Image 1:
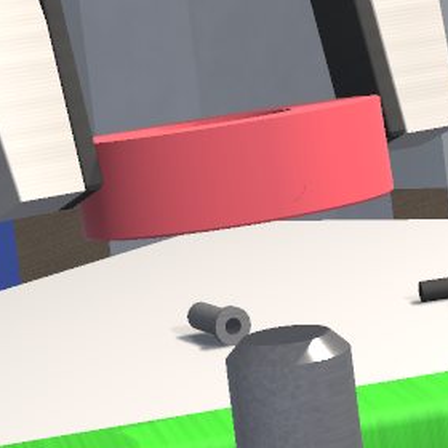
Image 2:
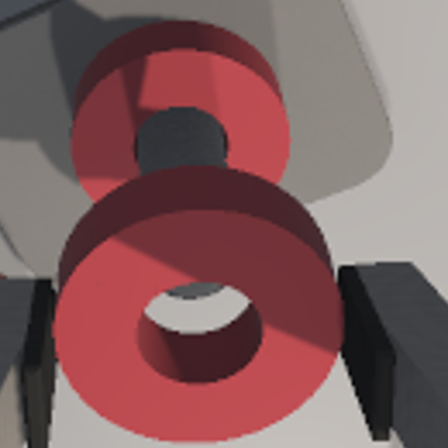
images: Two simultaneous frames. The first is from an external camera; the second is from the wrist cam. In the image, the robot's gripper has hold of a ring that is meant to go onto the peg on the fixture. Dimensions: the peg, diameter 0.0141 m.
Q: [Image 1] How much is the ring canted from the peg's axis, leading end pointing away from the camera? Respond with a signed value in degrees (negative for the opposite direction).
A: -3
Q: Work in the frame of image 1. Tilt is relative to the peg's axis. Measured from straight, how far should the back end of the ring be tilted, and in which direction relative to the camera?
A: 3°, toward the camera
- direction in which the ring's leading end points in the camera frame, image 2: [0.01, -0.56, 0.83]
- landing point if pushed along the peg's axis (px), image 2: [189, 225]
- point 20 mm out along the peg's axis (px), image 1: [263, 157]
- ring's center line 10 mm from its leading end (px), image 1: [225, 127]
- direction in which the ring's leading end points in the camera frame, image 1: [0.15, 0.99, -0.03]
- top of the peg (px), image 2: [192, 269]
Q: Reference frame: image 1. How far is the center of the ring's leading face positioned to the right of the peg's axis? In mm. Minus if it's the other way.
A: -3.6
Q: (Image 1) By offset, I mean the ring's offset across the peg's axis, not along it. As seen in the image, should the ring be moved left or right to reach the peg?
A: Right
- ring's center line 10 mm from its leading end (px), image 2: [199, 330]
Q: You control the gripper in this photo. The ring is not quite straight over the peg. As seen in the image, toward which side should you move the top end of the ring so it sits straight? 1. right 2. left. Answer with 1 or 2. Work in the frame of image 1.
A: 1
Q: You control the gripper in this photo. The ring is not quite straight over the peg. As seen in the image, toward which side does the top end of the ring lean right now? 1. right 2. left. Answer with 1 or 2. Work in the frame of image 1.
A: 2
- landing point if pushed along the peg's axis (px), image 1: [252, 326]
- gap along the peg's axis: 13.1 mm
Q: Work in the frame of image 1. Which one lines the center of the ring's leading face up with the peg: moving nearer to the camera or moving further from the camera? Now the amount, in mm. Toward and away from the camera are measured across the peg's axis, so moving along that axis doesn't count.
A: nearer, 6.9 mm
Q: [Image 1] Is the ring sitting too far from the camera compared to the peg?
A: Yes
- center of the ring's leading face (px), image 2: [195, 284]
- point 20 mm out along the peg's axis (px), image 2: [200, 364]
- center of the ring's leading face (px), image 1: [238, 213]
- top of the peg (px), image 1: [285, 334]
